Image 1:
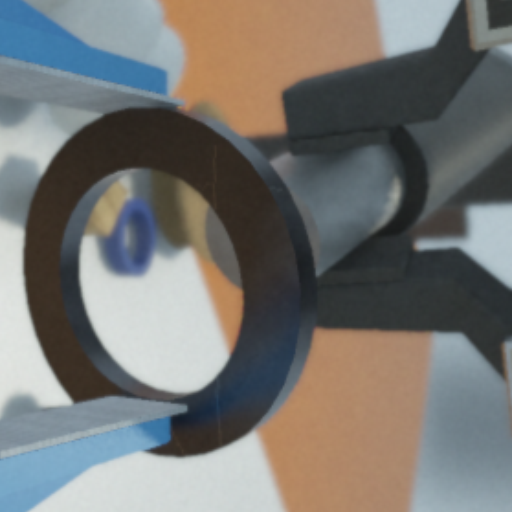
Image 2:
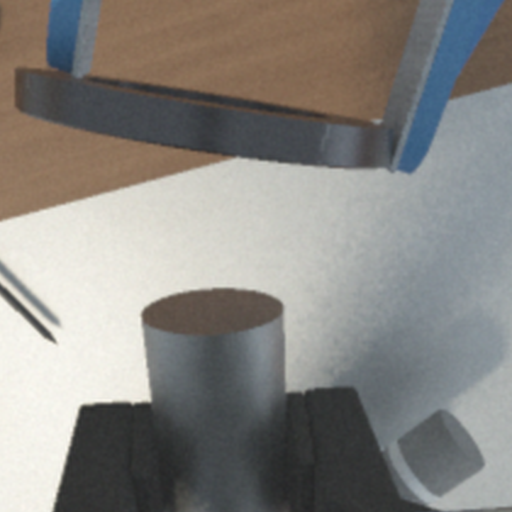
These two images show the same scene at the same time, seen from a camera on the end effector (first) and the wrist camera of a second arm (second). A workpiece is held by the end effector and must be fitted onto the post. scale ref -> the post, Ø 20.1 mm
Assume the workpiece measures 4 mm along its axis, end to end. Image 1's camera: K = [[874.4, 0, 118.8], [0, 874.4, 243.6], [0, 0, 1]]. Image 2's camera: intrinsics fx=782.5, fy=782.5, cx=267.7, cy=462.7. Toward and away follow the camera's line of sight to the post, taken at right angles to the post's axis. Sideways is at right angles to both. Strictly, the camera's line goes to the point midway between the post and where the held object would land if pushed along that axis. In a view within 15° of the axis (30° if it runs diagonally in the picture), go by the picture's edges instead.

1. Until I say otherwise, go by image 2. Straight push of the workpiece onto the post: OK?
Not yet. Swing the workpiece's tail end 11 degrees left and 3 degrees closer to the camera, pivoting on its leading end. Then push it straight on.
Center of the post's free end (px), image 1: [259, 238]
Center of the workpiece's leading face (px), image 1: [163, 280]
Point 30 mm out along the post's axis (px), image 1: [151, 306]
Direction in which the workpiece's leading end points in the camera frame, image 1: [0.65, -0.12, 0.75]
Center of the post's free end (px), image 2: [212, 309]
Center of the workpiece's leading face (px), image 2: [207, 135]
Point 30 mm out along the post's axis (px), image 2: [195, 70]
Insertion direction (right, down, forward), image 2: [0.03, 0.87, 0.50]
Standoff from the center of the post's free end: 22.3 mm
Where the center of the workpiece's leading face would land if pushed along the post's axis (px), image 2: [218, 302]
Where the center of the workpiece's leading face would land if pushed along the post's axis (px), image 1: [241, 233]
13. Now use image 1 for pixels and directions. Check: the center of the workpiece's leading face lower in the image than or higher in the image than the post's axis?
Higher
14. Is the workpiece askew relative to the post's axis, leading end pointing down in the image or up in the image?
Down
